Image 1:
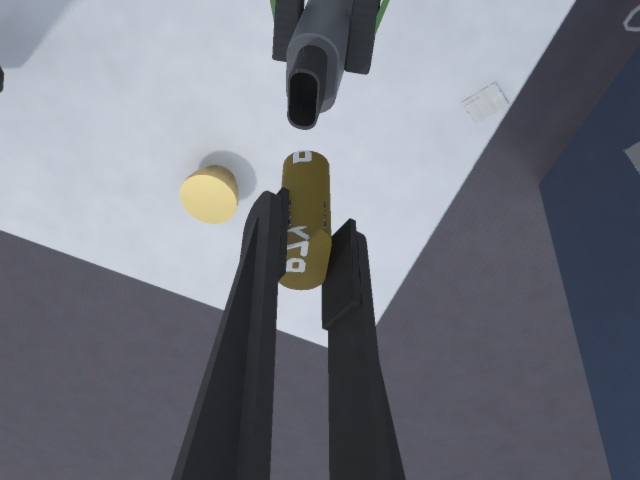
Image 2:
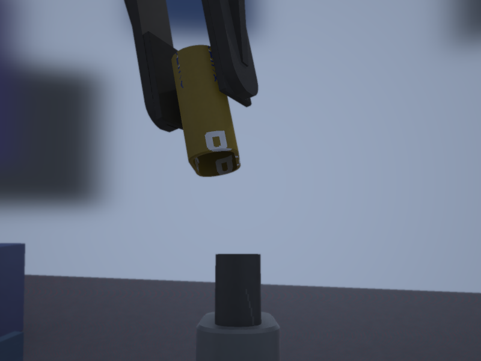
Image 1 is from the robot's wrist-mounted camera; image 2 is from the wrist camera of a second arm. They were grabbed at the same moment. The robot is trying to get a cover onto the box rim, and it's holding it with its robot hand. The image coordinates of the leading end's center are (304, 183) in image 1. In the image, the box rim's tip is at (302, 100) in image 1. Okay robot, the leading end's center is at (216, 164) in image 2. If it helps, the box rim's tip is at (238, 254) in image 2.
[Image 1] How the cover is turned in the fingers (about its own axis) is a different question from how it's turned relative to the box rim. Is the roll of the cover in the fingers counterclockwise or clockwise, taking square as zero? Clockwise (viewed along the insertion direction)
Counterclockwise
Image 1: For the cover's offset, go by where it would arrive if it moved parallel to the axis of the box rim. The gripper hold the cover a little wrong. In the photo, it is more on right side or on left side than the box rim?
Right side
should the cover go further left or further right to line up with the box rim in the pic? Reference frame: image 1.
further left
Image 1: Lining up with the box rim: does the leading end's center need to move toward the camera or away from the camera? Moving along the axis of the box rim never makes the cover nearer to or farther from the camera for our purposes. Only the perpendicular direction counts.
Toward
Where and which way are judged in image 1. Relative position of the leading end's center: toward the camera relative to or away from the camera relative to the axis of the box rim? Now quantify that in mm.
Away, 9.2 mm
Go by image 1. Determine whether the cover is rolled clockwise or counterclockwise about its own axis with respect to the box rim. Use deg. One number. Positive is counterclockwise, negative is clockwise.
-3
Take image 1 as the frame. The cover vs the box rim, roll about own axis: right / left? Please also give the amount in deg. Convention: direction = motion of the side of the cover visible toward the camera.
Right, 3°
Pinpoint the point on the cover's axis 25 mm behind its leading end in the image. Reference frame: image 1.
(303, 253)
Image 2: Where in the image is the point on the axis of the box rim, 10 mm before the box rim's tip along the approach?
(238, 208)
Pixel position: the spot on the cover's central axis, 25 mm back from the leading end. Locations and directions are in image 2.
(200, 77)
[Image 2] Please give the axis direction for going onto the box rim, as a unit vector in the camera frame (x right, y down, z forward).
[0.00, 0.98, -0.22]
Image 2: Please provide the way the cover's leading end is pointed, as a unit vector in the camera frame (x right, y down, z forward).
[0.19, 0.96, -0.22]
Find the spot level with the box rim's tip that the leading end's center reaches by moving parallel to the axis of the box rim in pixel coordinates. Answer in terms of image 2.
(215, 255)
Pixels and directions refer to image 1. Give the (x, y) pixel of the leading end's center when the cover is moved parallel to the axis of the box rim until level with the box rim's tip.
(319, 133)
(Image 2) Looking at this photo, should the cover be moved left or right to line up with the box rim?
It should be moved right.
